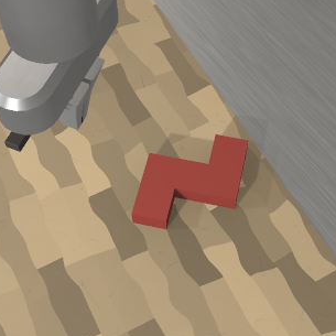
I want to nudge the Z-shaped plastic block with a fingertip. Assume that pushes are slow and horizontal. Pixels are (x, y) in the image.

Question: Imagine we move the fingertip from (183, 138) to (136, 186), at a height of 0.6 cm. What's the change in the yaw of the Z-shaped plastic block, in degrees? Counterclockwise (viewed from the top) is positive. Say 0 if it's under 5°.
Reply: 32
